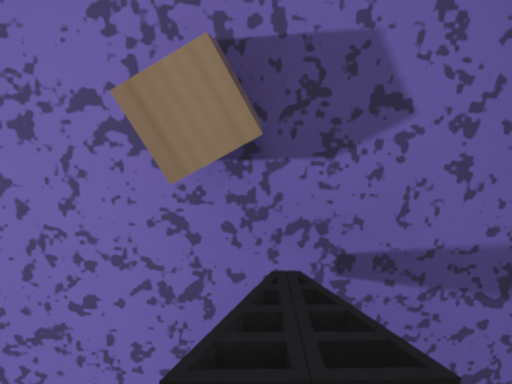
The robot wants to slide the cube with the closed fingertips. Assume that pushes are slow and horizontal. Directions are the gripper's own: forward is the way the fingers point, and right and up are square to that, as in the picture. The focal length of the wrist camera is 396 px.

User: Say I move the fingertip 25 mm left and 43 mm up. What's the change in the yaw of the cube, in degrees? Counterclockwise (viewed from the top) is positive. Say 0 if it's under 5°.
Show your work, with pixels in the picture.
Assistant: The push goes from (285, 282) to (192, 137).
In the picture, it goes mostly up.
The center of mass is at (195, 107).
The push's line passes left of the center of mass.
Pushing up, left of the center of mass, turns it clockwise.
Answer: -29

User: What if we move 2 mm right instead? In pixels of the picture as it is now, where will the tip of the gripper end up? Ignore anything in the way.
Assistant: (293, 282)

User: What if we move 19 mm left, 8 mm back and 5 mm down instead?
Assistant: (219, 313)

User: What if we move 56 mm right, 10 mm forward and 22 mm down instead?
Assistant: (447, 323)

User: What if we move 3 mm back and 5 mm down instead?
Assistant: (286, 302)

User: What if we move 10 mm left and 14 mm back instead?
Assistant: (252, 309)
